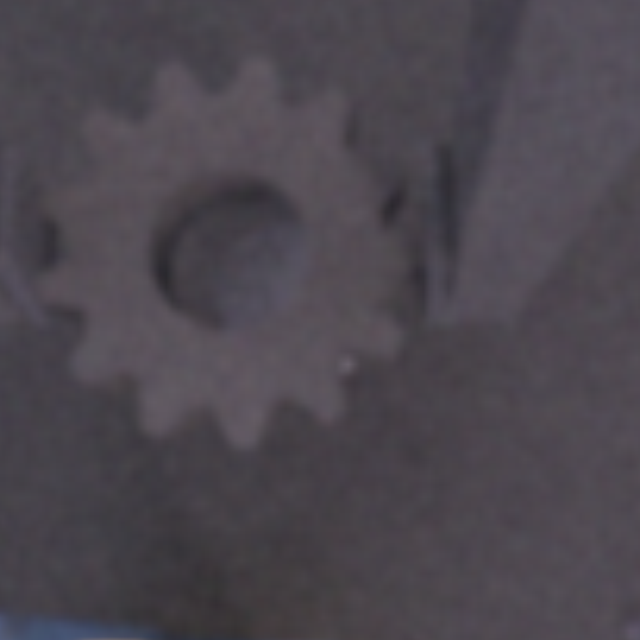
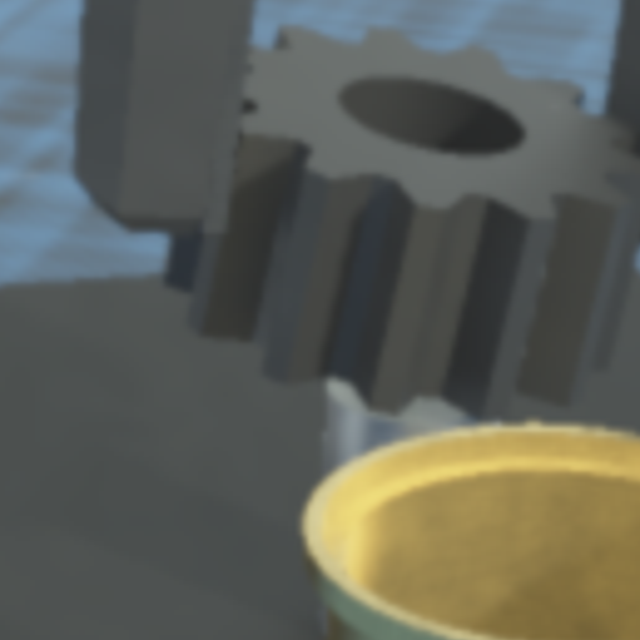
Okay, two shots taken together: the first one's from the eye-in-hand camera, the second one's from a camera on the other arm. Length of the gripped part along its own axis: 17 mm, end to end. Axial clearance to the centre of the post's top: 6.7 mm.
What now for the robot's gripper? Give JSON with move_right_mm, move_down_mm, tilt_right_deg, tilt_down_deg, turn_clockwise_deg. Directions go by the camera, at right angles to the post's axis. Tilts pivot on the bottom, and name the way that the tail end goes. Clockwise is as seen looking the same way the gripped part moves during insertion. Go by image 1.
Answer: {"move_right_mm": 2.6, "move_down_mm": 0.2, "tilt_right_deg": -8, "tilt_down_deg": -6, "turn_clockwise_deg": 0}
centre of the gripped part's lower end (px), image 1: (242, 272)
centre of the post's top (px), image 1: (279, 288)
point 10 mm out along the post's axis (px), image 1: (261, 266)
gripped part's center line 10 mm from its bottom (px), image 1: (234, 259)
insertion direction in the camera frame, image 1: [0.13, 0.18, 0.97]
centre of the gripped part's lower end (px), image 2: (386, 311)
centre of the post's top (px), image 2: (415, 387)
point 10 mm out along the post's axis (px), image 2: (421, 269)
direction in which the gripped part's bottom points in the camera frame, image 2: [-0.21, 0.91, 0.35]
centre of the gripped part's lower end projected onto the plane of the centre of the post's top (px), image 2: (383, 390)
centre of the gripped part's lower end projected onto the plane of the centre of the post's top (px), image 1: (255, 286)
